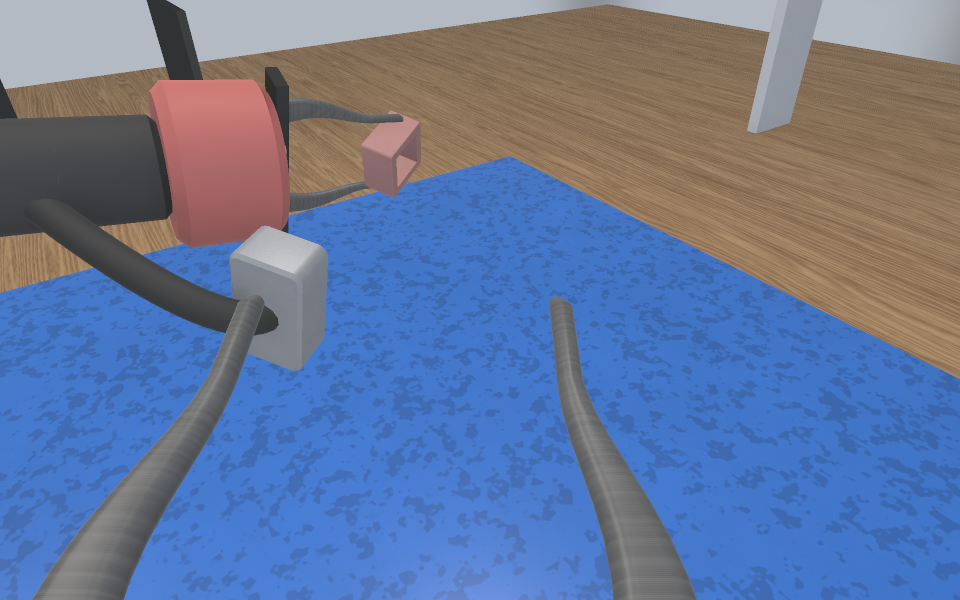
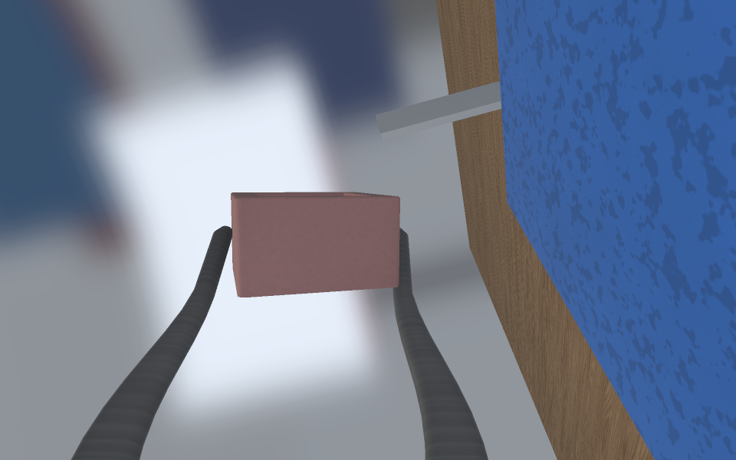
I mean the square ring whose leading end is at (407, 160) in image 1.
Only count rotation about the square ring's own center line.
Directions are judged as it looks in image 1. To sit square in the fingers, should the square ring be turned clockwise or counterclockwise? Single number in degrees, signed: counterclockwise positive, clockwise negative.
-18.0
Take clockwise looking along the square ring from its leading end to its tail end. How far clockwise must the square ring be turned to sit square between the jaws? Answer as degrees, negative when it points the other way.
18.0
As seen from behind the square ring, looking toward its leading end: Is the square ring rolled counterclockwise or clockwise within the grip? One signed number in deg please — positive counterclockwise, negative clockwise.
-18.0
